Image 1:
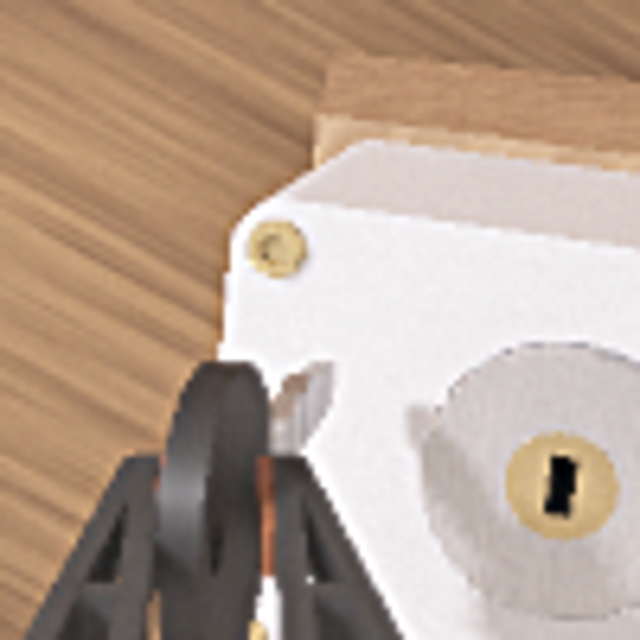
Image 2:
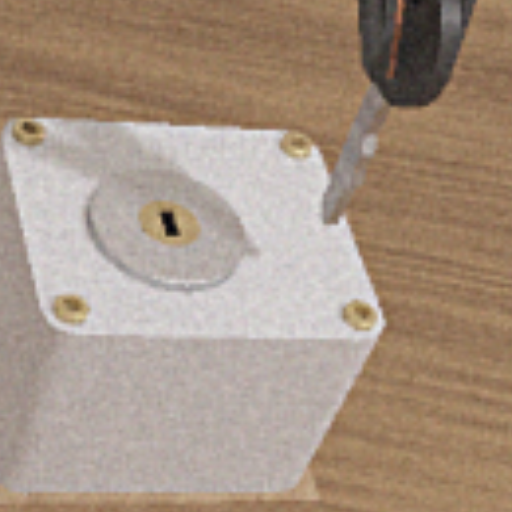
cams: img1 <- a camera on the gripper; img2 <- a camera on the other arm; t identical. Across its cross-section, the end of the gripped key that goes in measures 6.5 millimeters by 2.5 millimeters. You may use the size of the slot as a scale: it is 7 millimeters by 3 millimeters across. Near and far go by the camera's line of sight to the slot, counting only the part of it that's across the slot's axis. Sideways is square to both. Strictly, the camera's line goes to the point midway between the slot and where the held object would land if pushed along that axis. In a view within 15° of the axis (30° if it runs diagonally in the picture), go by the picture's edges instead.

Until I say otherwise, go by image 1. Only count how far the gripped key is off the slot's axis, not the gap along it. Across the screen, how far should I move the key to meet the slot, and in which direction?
28 mm to the right
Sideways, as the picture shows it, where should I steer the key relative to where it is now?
Further right
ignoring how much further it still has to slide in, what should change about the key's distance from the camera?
make it farther
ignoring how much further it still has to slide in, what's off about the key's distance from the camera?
it's too close
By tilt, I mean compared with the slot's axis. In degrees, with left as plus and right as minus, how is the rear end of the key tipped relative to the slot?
-2°
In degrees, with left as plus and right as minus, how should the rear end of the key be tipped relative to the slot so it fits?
+2°
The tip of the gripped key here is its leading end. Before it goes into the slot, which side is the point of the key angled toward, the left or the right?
It's angled toward the left.
